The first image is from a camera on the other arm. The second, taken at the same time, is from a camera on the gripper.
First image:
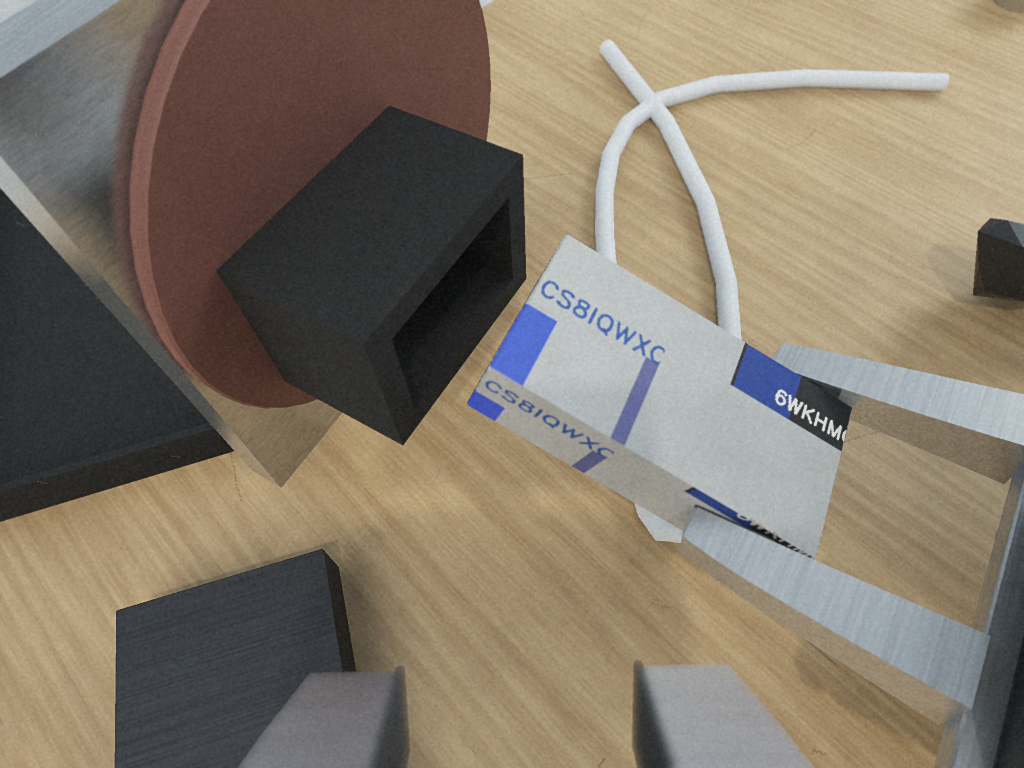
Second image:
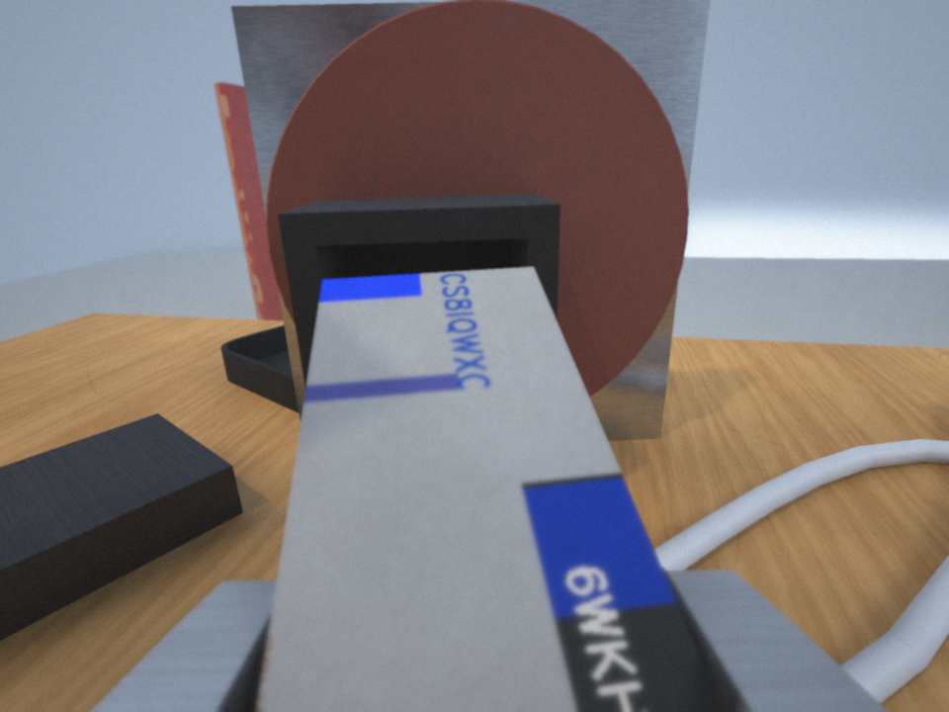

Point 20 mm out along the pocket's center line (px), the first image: (536, 339)
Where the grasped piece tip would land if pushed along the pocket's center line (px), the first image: (464, 296)
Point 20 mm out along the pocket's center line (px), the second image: (421, 334)
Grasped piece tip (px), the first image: (515, 319)
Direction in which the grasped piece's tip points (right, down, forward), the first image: [-0.86, -0.51, -0.06]
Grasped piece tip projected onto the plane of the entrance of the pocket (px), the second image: (434, 301)
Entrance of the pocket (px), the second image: (426, 306)
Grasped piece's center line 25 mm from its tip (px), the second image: (444, 411)
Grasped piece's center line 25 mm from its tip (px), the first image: (610, 376)
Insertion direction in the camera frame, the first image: [-0.86, -0.42, 0.29]
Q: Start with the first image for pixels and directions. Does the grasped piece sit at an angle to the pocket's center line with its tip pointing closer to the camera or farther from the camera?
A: Closer
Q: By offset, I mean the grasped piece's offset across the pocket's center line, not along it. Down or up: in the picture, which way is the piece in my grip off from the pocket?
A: up
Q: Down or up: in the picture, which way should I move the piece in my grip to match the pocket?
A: down
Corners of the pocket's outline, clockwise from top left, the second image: (315, 245), (527, 238), (526, 361), (332, 369)
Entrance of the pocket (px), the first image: (461, 304)
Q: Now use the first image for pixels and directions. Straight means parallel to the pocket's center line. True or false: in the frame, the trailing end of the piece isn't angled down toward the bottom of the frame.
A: False
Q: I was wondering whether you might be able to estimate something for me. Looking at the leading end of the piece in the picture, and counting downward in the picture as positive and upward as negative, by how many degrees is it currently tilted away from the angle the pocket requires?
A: -6°
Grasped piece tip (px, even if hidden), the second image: (432, 319)
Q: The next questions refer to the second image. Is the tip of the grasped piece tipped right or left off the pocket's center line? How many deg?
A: 9° left
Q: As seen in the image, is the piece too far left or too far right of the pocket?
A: Too far right
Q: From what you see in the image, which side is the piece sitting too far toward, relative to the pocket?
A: The right
